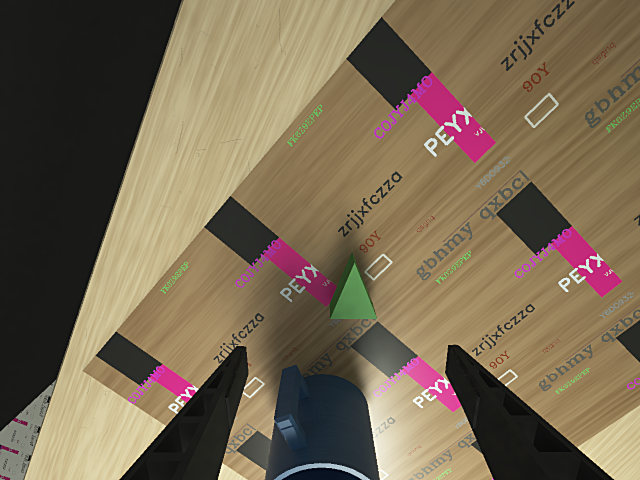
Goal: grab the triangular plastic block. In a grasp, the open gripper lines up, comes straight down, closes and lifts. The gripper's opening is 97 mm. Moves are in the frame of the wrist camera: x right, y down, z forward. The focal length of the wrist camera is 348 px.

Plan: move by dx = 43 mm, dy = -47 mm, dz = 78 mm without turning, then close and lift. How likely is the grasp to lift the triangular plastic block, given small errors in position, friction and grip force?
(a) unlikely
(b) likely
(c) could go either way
c
